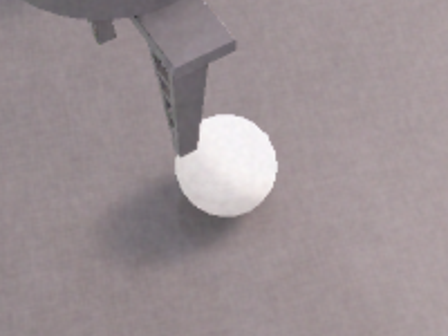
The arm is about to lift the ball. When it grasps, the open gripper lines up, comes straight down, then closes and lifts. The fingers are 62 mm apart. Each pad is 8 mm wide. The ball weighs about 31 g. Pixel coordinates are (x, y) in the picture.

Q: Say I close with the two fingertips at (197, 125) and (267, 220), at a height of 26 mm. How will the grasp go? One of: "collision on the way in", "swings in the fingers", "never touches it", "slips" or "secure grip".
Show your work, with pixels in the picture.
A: Way in: clear.
The fingers overlap it by 20 mm from their tips.
Width at the pads: 45 mm
Once gripped, the pads press on it about 10° from head-on.
Weight: about 31 g
Center of mass: (226, 166), 1 mm horizontally from the middle of where it's gripped
The pads can hold that.
Answer: secure grip
